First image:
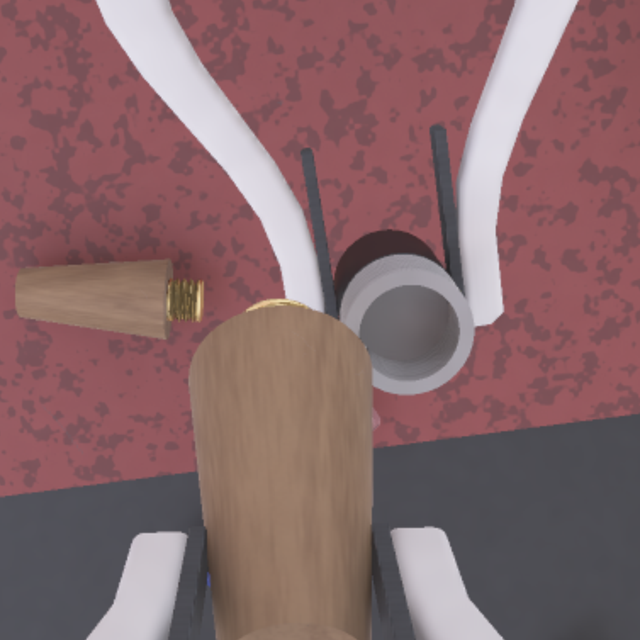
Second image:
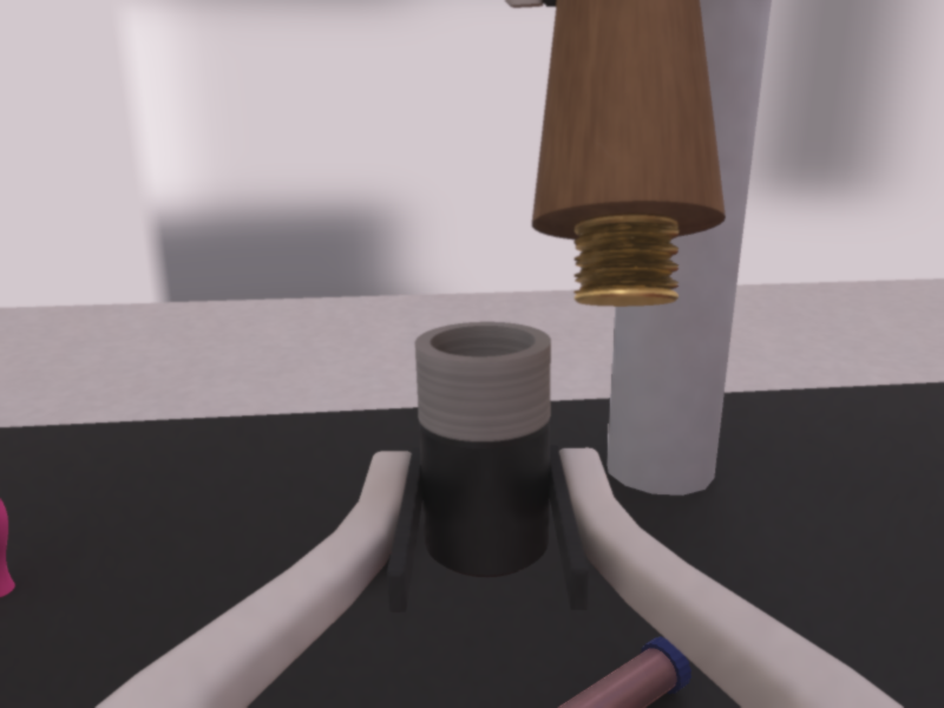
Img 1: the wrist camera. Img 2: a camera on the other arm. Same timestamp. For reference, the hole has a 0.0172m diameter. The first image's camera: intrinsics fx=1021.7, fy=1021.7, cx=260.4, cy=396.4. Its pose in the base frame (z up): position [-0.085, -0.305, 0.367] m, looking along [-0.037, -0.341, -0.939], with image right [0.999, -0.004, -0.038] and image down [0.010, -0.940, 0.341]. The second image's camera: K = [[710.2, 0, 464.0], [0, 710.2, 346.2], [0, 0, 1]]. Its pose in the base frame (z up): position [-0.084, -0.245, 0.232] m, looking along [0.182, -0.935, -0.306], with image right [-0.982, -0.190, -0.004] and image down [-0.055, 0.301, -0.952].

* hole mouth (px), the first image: [409, 333]
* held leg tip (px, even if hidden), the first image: [278, 335]
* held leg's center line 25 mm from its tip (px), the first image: [283, 438]
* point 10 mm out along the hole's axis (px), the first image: [416, 351]
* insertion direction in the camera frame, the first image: [0.02, -0.34, 0.94]
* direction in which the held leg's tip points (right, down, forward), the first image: [-0.02, -0.64, 0.77]
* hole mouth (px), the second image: [482, 340]
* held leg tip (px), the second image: [625, 301]
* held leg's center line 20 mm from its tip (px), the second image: [625, 171]
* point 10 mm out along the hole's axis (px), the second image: [481, 279]
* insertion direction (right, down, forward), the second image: [0.03, 0.95, 0.30]
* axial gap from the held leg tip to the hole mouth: 7.4 mm
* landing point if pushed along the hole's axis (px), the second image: [623, 348]
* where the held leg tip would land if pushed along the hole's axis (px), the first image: [278, 323]

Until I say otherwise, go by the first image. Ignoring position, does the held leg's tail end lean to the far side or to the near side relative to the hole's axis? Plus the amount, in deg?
20° to the far side

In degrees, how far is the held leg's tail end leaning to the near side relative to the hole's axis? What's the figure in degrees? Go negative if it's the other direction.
-20

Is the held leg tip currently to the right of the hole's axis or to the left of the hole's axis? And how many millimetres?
21.4 mm left

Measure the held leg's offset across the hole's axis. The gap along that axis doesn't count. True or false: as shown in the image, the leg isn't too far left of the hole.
False

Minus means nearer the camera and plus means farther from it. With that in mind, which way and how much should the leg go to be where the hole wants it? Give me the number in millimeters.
+6.9 mm

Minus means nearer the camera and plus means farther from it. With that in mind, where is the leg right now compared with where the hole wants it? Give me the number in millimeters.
-6.9 mm

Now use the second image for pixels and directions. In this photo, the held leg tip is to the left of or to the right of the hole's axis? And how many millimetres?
22.2 mm right

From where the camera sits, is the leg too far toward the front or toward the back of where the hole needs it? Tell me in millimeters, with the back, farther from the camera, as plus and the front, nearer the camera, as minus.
-3.4 mm

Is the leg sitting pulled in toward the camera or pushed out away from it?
Pulled in toward the camera, 3.4 mm.
